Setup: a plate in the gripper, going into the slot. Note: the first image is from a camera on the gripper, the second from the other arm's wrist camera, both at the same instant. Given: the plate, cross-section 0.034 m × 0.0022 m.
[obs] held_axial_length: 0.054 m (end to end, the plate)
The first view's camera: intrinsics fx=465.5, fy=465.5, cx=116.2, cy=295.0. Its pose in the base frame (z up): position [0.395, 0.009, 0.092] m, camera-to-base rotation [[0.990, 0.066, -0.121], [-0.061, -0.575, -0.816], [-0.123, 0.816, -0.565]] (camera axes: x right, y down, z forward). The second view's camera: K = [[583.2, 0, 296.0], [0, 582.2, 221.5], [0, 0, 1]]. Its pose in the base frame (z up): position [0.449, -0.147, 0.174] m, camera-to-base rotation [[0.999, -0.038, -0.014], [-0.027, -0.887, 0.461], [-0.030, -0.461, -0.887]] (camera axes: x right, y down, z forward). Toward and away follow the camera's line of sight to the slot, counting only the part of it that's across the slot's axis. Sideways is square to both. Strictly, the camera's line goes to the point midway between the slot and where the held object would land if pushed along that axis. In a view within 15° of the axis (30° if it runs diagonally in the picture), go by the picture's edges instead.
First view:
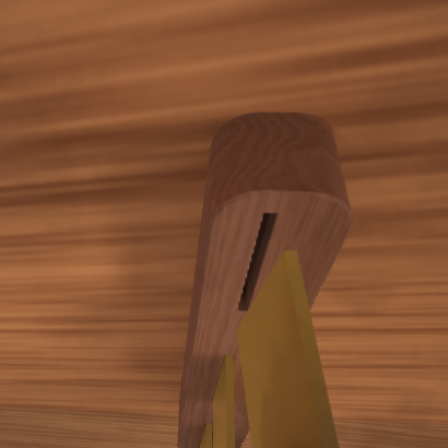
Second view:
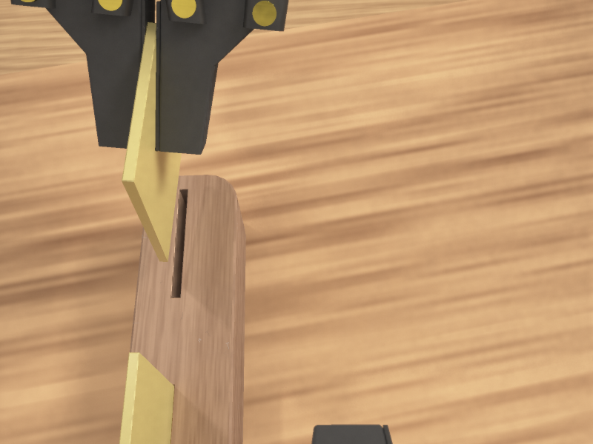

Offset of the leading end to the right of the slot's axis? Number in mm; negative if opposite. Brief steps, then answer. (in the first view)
Leading end at [261, 296], slot at [254, 269]
Gap along the axis ≈ 11.7 mm
Pushed straight in, it lands at [258, 250]
Its miss has a component of 5.2 px right
Scale that way ≈ 4.82 px/mm
Offset = 5.2 / 4.82 = 1.1 mm
Answer: 1.1
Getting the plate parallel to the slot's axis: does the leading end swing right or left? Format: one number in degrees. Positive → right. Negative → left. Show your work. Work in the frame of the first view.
Leading end at [261, 296]
20 mm back along its center line: [278, 396]
If it were straight, that would be at [267, 390]
The difference has a component of 10.5 px right
At about 6.0 px/mm, that's 10.5 / 6.0 = 1.8 mm
Its tail end leans asin(1.8 / 20) = 5° that way, so its leading end points left
Answer: 5
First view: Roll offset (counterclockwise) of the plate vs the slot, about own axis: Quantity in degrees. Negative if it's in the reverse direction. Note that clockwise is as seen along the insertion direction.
-4
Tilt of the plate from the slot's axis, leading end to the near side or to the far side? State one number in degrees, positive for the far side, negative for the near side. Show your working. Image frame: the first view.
Leading end at [261, 296]
20 mm back along its center line: [278, 396]
If it were straight, that would be at [267, 390]
The difference has a component of 7.8 px to the far side
At about 2.35 px/mm, that's 7.8 / 2.35 = 3.3 mm
Its tail end leans asin(3.3 / 20) = 9° that way, so its leading end points to the near side
Answer: -9
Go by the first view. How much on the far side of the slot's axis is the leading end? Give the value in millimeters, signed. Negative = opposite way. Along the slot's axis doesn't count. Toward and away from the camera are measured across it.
-6.1
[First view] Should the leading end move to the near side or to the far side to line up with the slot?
Far side
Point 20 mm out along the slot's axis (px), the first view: [258, 348]
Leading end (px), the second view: [171, 202]
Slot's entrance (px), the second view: [179, 240]
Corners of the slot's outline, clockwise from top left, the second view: [179, 189], [187, 189], [180, 297], [171, 297]
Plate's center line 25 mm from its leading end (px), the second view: [160, 163]
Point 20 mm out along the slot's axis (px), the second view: [163, 207]
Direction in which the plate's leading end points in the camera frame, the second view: [-0.09, 0.33, 0.94]
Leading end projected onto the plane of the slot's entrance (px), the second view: [180, 221]
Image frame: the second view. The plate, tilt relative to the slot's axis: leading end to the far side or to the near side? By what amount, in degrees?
10 degrees to the far side
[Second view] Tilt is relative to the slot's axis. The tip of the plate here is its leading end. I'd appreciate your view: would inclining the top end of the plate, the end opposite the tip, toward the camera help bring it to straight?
No
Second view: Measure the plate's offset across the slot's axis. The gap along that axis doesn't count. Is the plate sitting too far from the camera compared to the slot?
Yes
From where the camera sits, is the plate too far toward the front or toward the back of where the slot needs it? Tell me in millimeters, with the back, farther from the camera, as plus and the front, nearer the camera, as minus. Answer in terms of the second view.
+5.7 mm
